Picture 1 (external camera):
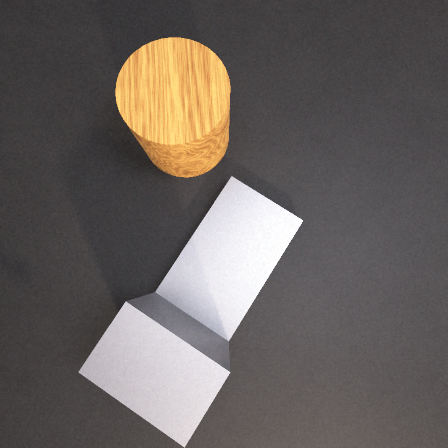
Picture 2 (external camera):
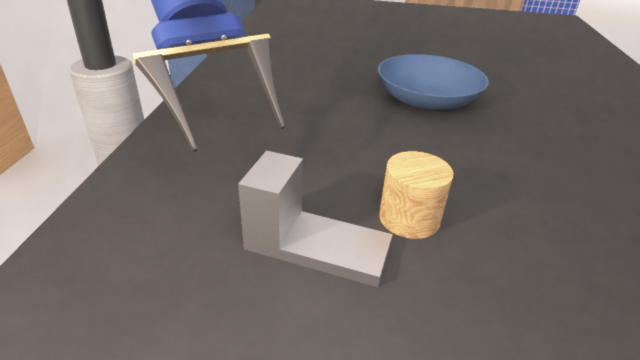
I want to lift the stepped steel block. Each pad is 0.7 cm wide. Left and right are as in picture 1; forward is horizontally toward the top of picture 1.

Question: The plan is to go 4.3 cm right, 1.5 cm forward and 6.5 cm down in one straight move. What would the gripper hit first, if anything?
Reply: Nothing
